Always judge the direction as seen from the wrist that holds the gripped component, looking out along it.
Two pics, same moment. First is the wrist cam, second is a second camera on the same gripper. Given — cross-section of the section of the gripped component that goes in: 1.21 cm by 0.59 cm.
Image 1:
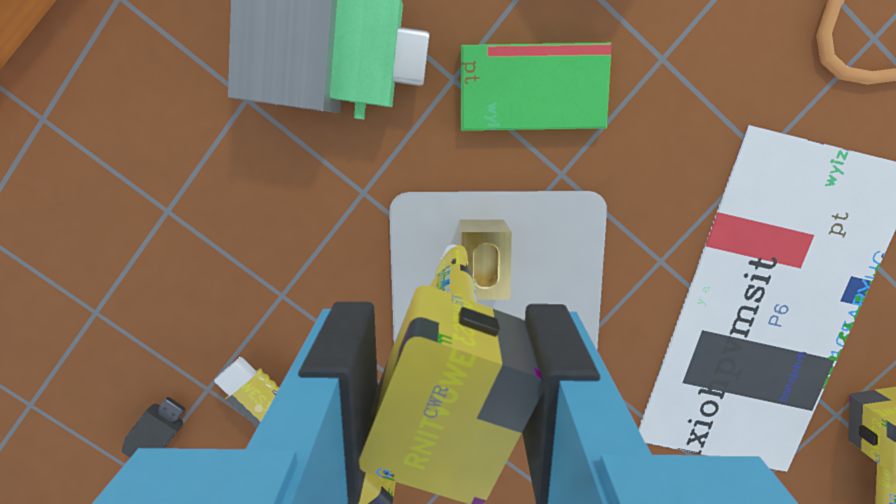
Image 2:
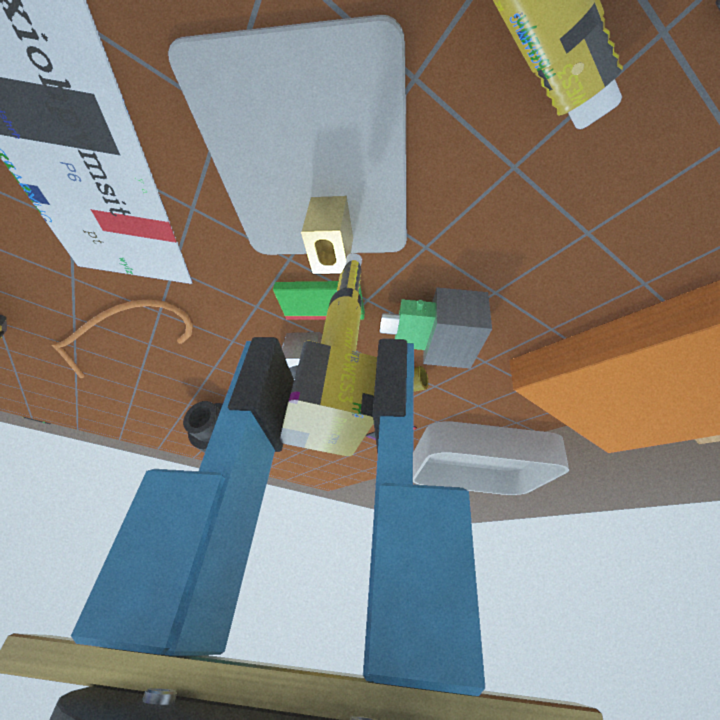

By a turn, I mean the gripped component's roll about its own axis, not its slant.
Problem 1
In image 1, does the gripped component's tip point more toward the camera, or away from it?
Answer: Away

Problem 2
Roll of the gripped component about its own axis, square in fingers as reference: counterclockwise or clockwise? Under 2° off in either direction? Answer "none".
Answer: Clockwise

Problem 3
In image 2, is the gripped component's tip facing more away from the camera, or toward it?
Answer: Away
